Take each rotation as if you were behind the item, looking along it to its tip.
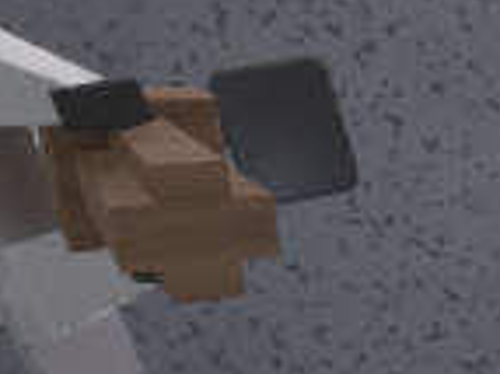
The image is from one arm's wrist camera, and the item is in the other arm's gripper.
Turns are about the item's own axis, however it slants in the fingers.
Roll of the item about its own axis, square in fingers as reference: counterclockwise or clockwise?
counterclockwise
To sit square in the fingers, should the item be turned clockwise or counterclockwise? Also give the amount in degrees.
clockwise, 10 degrees
